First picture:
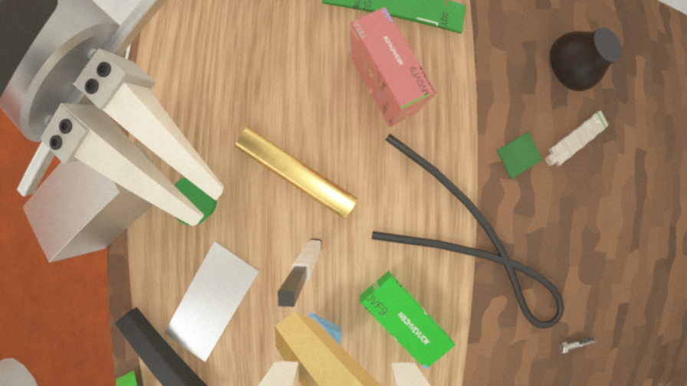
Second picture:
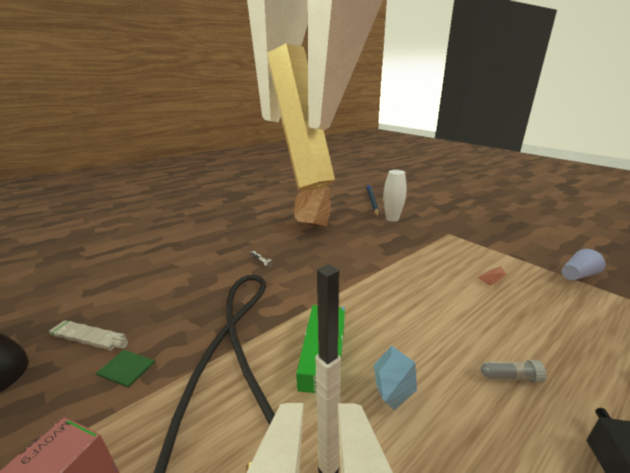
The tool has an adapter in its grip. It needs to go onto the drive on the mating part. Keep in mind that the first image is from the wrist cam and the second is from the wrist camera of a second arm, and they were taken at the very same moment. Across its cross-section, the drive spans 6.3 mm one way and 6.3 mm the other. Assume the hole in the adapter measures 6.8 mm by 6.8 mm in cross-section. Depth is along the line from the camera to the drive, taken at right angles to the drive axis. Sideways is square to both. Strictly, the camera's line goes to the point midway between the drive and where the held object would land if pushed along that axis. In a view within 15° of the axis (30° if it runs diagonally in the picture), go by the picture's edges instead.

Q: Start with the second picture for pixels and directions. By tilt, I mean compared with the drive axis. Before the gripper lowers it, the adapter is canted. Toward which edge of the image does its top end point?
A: Left
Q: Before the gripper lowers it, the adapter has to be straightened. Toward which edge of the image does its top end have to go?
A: Right
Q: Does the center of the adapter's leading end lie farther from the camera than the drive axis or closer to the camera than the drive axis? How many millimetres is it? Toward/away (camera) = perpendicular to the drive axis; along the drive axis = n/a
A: 6.4 mm farther
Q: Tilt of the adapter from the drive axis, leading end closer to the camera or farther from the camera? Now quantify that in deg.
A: 26° closer
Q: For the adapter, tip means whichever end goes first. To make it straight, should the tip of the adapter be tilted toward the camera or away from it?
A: The tip should be tilted 26° away from the camera.
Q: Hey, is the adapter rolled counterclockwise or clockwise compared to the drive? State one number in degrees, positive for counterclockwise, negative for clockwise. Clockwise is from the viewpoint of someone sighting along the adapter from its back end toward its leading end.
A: 0
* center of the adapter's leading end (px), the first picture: (294, 332)
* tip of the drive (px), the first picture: (286, 298)
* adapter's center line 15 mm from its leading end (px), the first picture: (314, 357)
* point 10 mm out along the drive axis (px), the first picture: (281, 306)
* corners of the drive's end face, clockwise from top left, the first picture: (277, 290), (294, 291), (294, 307), (278, 306)
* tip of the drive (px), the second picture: (328, 270)
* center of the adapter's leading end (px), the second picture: (316, 186)
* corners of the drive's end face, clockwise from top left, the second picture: (316, 269), (328, 263), (340, 270), (327, 276)
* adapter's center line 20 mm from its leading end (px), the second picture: (303, 130)
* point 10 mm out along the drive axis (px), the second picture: (328, 246)
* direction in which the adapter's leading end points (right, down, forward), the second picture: [0.23, 0.97, 0.01]
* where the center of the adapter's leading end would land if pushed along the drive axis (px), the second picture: (317, 261)
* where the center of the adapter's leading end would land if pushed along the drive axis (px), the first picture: (305, 302)
